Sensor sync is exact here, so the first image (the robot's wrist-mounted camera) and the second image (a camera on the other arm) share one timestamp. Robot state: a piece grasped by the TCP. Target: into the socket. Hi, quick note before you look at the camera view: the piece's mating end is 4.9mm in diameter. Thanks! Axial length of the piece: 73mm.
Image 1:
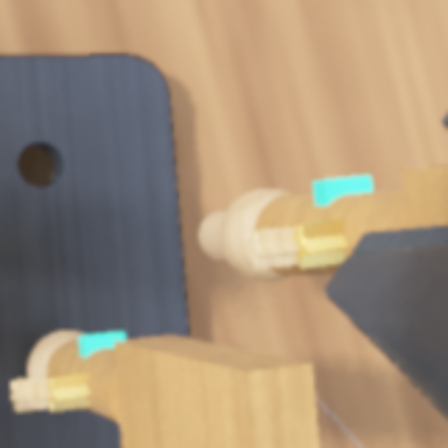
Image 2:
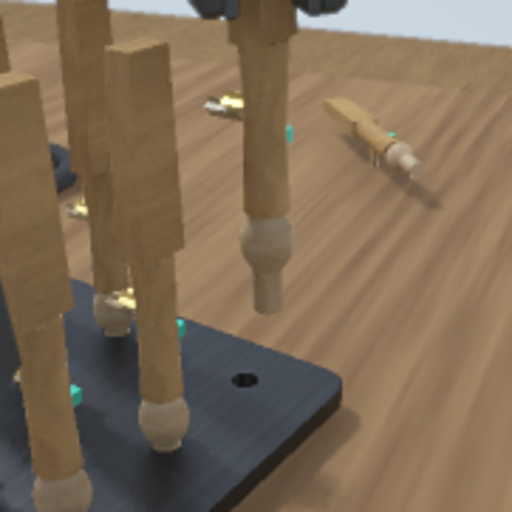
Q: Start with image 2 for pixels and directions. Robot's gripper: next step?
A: Move the piece 4.2 mm left and 15.2 mm away from the camera. Then guide it straight in.
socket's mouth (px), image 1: (40, 164)
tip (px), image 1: (221, 235)
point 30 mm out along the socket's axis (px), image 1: (109, 134)
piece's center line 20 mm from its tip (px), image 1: (305, 234)
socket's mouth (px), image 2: (245, 380)
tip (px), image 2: (268, 307)
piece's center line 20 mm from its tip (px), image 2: (266, 192)
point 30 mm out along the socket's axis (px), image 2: (242, 235)
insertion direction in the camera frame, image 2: [-0.01, 0.86, 0.51]
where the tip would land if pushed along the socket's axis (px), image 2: (268, 427)
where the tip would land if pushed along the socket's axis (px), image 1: (150, 243)
